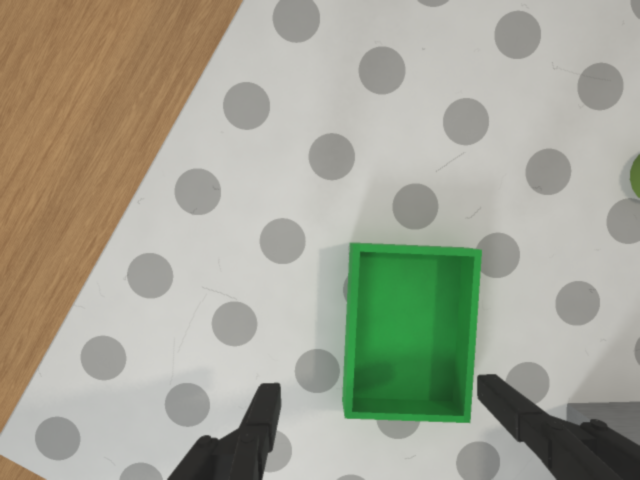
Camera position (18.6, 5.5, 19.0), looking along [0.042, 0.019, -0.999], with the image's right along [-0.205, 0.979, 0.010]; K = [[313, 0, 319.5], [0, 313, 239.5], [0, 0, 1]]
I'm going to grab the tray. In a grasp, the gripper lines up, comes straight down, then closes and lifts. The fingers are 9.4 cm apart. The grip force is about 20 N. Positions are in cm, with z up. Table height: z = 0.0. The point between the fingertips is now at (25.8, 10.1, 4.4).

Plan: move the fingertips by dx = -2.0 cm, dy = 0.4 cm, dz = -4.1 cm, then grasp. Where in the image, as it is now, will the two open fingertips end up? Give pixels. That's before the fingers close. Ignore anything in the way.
(302, 328) and (456, 322)

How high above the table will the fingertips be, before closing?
0.3 cm

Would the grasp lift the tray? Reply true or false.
false

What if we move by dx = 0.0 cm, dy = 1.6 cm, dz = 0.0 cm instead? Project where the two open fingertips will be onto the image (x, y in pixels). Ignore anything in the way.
(313, 401) and (508, 393)

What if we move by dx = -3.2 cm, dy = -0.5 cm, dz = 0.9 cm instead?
(281, 334) and (491, 325)
